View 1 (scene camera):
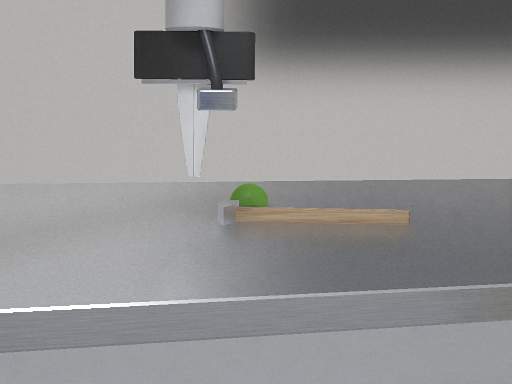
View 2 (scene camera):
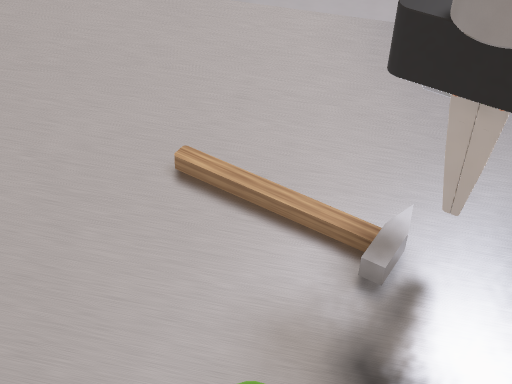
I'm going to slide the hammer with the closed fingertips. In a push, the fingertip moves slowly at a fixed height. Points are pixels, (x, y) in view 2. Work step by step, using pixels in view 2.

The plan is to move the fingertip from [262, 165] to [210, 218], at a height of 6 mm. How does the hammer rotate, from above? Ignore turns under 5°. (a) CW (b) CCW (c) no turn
Center of mass: [370, 239]
Looking along the push, its line passes 135 mm right of the center of mass.
Pushing on the right turns it counterclockwise.
Answer: b
